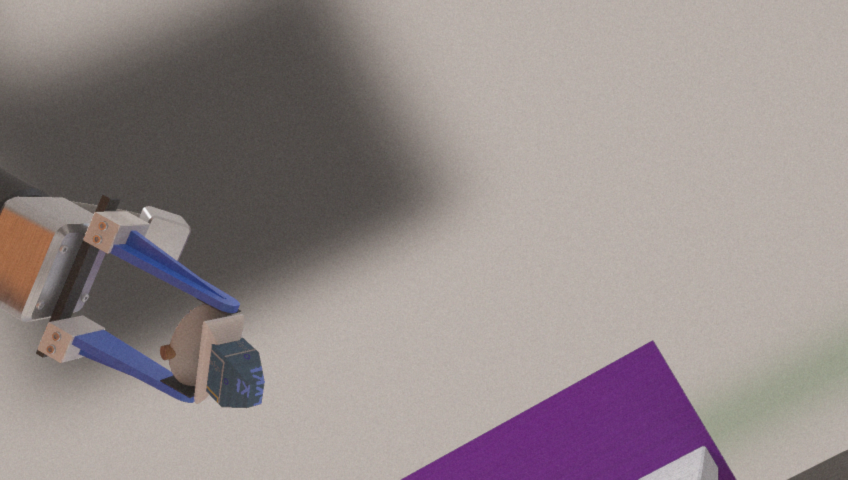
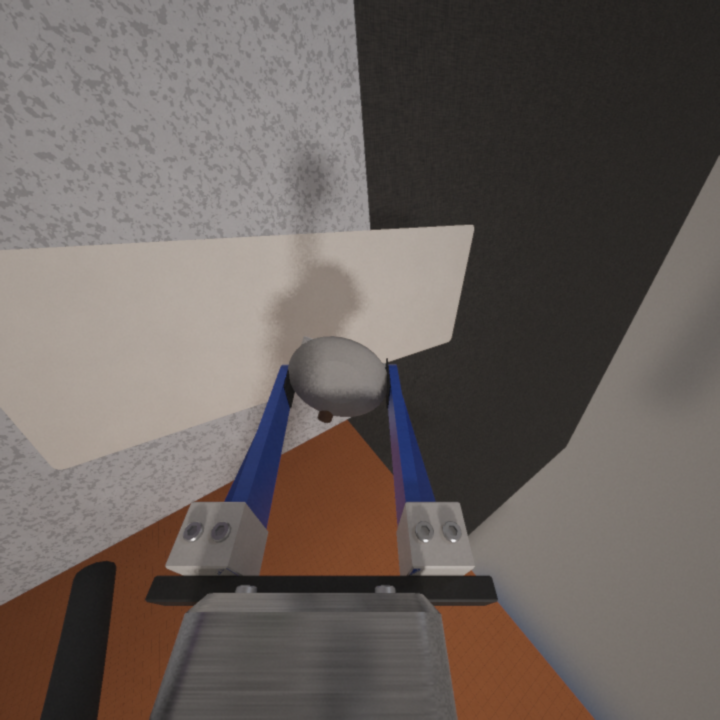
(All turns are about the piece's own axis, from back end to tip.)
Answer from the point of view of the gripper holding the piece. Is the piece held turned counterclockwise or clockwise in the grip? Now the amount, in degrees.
19° clockwise
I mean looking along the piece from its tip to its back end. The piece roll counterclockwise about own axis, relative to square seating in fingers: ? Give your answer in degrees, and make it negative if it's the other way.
19
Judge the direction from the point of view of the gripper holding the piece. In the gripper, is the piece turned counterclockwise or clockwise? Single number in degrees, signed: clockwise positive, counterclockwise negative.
19
